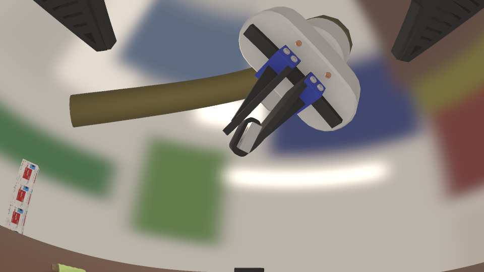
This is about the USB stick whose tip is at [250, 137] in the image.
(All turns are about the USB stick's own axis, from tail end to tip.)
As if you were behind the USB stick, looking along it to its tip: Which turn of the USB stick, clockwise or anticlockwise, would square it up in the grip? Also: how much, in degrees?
19° anticlockwise
